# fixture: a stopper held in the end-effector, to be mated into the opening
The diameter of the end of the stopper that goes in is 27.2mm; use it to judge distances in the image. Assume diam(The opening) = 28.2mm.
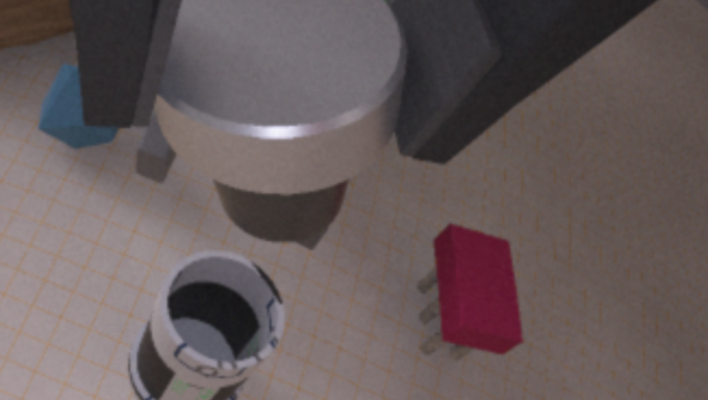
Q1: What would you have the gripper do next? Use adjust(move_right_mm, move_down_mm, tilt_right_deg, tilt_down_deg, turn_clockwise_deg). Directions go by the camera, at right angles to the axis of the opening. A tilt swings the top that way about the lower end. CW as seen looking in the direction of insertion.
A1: adjust(0.4, 3.3, 19, 1, 0)
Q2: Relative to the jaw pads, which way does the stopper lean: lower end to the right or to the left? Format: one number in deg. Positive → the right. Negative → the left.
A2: 20
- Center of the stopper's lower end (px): (281, 187)
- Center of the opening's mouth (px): (223, 307)
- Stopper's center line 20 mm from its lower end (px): (277, 119)
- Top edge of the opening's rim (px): (217, 256)
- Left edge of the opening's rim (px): (167, 306)
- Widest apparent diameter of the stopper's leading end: 125 px
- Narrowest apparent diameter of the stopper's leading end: 104 px
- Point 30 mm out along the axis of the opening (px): (260, 247)
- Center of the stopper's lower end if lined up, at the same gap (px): (286, 202)
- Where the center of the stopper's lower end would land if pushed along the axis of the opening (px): (220, 295)
